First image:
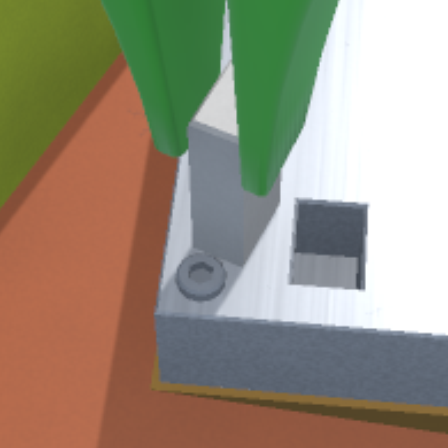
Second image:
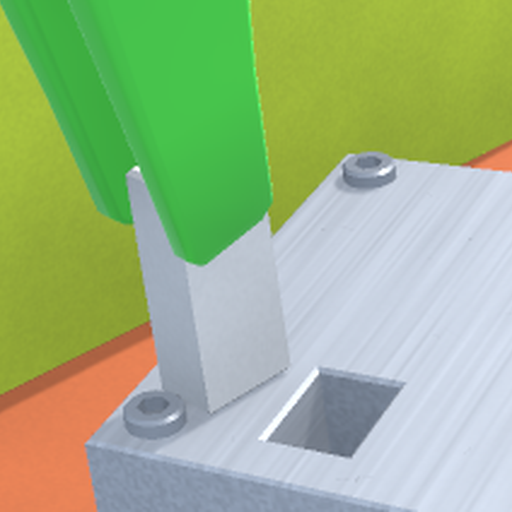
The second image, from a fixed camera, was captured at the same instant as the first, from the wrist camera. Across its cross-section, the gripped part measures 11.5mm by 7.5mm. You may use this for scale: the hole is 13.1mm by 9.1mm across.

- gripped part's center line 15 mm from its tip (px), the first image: [237, 159]
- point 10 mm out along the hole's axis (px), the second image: [321, 325]

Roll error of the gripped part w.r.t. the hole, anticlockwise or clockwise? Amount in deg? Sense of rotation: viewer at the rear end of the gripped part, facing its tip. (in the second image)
21° clockwise

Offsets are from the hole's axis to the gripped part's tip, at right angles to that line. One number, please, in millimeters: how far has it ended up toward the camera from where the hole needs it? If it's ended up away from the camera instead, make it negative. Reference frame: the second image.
-7.3 mm
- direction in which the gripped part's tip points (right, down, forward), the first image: [0.00, 0.60, 0.80]
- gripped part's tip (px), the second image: [227, 381]
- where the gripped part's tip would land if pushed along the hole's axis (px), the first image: [236, 228]
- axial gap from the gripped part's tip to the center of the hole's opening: 0.1 mm
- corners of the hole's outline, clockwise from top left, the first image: [298, 201], [364, 206], [361, 287], [291, 281]
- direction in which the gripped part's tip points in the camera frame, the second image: [0.19, 0.93, 0.33]
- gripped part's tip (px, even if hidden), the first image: [236, 227]
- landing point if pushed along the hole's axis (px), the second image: [227, 383]
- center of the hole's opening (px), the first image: [329, 243]

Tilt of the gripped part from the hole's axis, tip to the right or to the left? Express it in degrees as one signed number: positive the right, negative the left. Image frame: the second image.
0
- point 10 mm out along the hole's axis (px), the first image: [333, 198]
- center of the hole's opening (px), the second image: [333, 410]
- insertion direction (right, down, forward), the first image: [0.00, 0.60, 0.80]
